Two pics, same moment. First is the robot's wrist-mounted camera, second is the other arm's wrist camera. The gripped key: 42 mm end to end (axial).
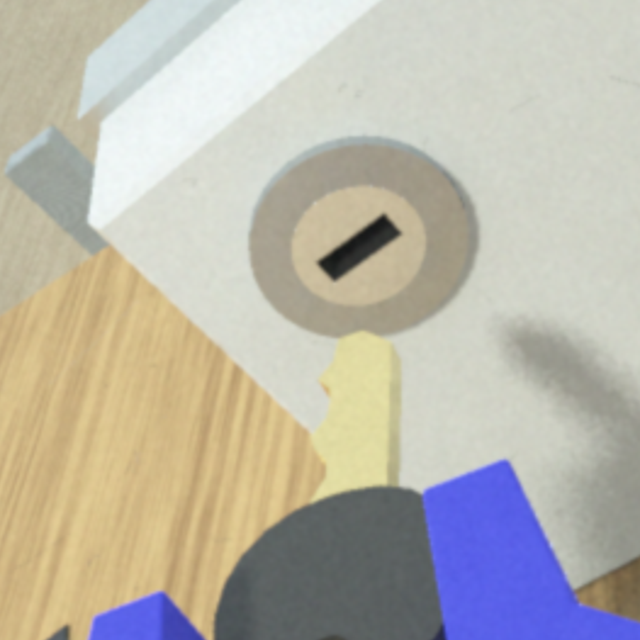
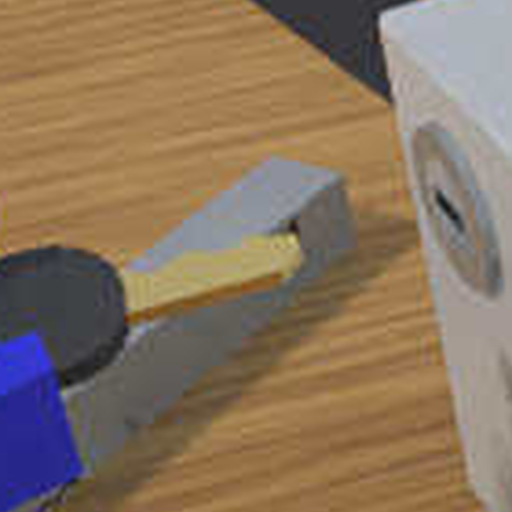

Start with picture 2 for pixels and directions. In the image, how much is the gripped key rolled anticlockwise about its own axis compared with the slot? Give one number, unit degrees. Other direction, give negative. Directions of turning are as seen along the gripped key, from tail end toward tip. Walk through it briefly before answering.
Across its tip, its midline runs from [296, 240] to [301, 253]
Matched to the slot, that would run from [296, 241] to [300, 251]
So it's rolled about 12° clockwise
=> -12
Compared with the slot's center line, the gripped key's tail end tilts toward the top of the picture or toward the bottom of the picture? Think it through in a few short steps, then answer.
Tip at [298, 246]
30 mm back along its center line: [49, 317]
If it were straight, that would be at [57, 337]
The difference has a component of 21.6 px toward the top of the picture
At about 8.27 px/mm, that's 21.6 / 8.27 = 2.6 mm
Its tail end leans asin(2.6 / 30) = 5° that way, so its tip points toward the bottom of the picture
=> Up
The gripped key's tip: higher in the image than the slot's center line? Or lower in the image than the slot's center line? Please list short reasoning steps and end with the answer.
Tip at [298, 246], slot at [449, 209]
Gap along the axis ≈ 20.1 mm
Pushed straight in, it lands at [445, 191]
Its miss has a component of 18.1 px toward the top of the picture
Scale that way ≈ 7.53 px/mm
Offset = 18.1 / 7.53 = 2.4 mm
=> Higher
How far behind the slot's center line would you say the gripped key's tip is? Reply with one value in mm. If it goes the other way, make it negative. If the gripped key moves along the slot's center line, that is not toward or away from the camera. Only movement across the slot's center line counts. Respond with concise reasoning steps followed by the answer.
Picture 2: tip at [298, 246], slot at [449, 209]
Picture 1: tip at [356, 344], slot at [358, 248]
Let g be the gap along the axis, d the offset away from picture 2's camera, and s the offset downward in picture 2
s ≈ -2.4 mm
In picture 2 it looks 19.1 mm out along the axis: 0.97 g + 0.26 d = 19.1
In picture 1 it looks 8.7 mm out along the axis: 0.53 g + 0.76 d + 0.37 s = 8.7
Solving: g = 20.1 mm, d = -1.4 mm
=> -1.4
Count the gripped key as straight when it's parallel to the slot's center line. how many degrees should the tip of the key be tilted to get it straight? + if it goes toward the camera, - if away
-6°
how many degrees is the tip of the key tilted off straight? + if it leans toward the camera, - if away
+6°
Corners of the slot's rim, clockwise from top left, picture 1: [315, 262], [384, 211], [403, 233], [334, 282]
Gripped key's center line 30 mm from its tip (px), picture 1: [341, 588]
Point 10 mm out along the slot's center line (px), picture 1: [366, 301]
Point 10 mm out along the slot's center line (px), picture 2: [378, 236]
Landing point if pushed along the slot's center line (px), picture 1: [341, 231]
